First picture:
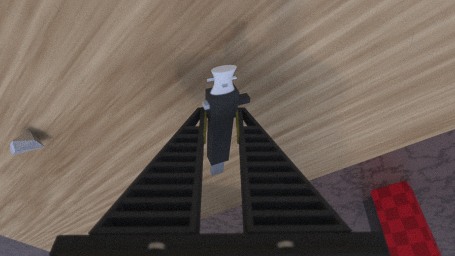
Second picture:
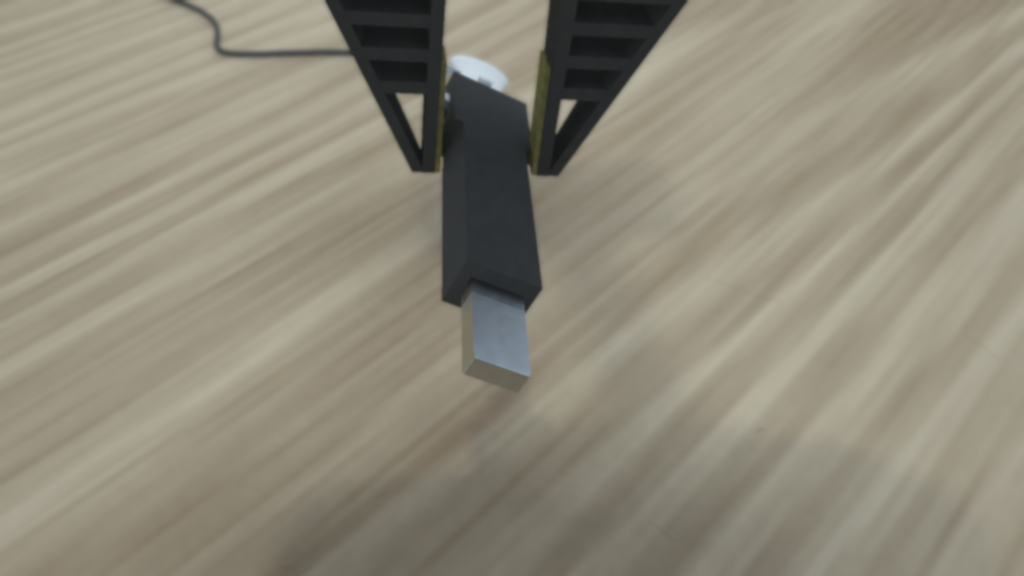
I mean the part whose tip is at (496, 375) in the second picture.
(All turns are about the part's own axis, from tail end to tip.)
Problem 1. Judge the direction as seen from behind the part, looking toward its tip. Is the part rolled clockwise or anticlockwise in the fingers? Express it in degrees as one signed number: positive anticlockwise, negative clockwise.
22
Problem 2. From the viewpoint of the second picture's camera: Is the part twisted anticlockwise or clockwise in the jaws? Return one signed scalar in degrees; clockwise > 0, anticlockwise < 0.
22
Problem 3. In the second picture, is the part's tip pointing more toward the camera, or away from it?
Toward
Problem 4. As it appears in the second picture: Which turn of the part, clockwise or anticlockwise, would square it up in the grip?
Anticlockwise
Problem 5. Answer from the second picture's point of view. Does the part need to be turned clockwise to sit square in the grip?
No
